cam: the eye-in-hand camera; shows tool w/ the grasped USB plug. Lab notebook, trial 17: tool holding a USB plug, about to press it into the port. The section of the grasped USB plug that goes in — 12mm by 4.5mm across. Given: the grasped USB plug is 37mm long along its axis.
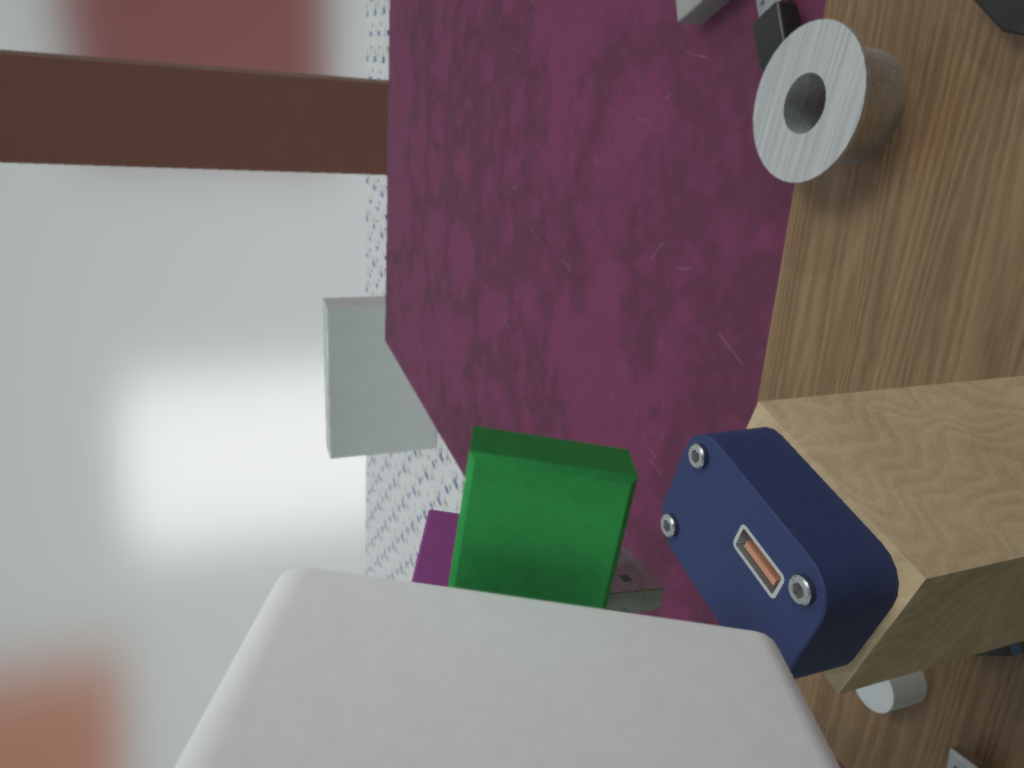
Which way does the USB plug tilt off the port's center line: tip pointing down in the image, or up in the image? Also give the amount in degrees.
Down, 4°
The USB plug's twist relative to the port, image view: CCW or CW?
CCW
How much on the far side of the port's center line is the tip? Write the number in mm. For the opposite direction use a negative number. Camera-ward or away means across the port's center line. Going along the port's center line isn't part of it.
-2
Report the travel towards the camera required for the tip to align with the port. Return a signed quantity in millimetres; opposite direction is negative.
-2
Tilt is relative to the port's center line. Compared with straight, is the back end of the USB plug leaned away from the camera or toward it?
Toward the camera
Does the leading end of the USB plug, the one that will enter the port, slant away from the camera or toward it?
away
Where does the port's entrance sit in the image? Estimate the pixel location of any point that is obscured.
[757, 560]
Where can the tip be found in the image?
[643, 577]
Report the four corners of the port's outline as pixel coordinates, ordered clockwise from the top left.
[743, 527], [782, 578], [772, 594], [735, 544]
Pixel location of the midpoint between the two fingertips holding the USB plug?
[488, 572]
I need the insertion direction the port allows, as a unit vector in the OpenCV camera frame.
[0.93, -0.07, 0.35]
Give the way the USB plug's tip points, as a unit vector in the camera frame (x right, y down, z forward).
[0.92, 0.02, 0.40]
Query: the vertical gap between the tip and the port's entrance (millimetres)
26 mm
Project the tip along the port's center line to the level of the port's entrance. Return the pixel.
[763, 554]
